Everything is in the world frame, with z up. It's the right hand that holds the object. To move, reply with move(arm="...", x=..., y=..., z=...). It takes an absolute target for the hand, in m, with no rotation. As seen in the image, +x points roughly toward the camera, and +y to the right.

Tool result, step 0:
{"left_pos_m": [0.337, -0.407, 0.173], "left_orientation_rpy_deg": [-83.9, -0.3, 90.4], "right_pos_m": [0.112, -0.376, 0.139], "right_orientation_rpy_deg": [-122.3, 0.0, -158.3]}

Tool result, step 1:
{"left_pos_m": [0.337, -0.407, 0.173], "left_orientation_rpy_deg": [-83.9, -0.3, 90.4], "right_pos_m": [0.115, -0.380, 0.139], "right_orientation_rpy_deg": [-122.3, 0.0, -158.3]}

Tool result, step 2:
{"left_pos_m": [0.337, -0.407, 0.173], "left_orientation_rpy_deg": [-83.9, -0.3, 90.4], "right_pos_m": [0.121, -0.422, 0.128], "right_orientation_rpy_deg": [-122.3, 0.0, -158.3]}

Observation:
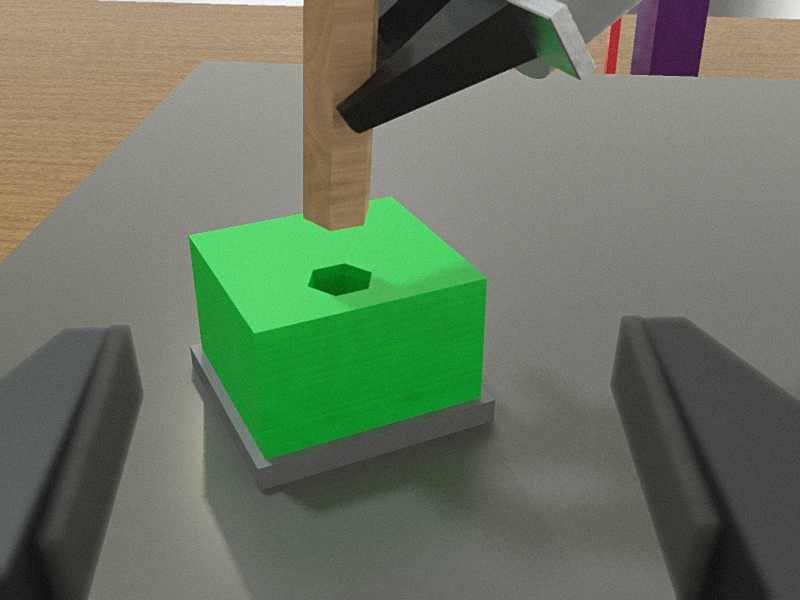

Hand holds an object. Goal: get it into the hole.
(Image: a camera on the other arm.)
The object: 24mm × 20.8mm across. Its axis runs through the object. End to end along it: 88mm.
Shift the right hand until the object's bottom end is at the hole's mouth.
move(arm="right", x=0.120, y=-0.422, z=0.102)
